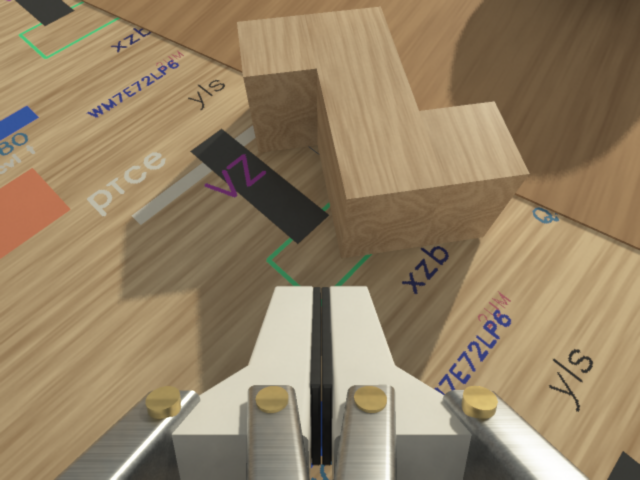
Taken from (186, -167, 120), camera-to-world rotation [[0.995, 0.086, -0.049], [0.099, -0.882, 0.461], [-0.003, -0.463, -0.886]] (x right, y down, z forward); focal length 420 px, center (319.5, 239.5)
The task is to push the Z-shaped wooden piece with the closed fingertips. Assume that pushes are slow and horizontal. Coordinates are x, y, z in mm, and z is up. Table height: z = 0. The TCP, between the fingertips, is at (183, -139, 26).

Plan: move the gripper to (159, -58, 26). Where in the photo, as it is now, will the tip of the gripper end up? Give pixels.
(269, 68)

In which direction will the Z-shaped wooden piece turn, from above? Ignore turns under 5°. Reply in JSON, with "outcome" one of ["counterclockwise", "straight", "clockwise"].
{"outcome": "clockwise"}

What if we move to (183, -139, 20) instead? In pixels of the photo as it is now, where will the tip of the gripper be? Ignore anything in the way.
(321, 327)

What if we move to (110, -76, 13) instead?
(121, 127)

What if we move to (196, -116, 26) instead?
(380, 237)

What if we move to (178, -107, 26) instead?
(311, 202)
